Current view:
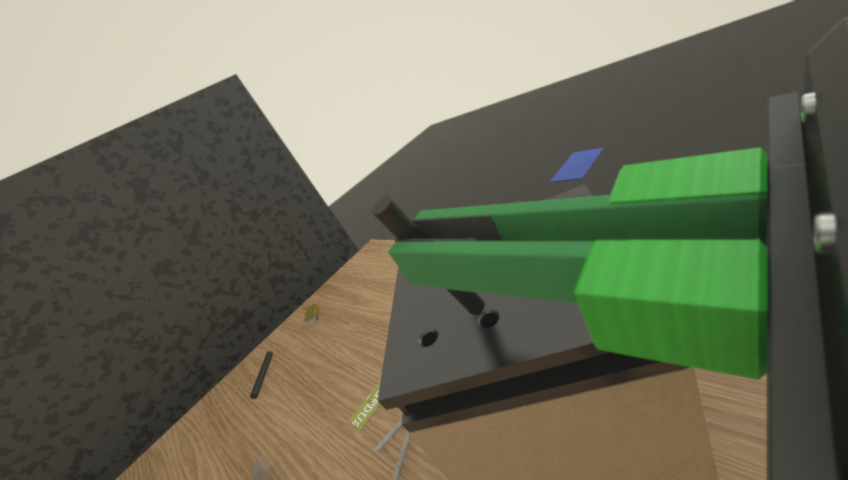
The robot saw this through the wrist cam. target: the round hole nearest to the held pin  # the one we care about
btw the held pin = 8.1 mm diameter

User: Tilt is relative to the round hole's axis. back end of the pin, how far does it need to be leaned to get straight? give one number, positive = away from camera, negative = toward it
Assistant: +6°

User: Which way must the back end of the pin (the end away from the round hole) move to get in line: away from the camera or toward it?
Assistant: Away from the camera

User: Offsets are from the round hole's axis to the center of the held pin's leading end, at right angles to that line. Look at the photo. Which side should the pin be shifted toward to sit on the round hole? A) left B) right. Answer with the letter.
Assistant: B

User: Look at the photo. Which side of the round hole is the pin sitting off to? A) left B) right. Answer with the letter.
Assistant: A

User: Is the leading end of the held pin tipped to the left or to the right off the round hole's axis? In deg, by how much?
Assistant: 8° right

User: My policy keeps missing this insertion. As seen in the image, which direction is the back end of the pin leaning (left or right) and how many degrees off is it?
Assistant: Left, 8 degrees

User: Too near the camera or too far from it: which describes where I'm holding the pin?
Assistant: Too far from it.

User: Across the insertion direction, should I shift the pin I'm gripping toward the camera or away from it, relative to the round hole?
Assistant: I should shift it toward the camera.
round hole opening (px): (488, 318)
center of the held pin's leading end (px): (476, 306)
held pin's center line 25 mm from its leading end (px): (446, 275)
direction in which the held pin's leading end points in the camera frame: [0.56, 0.60, 0.57]
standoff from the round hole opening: 3.7 mm
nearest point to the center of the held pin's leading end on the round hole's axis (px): (485, 313)
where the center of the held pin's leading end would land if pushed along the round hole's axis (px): (479, 312)
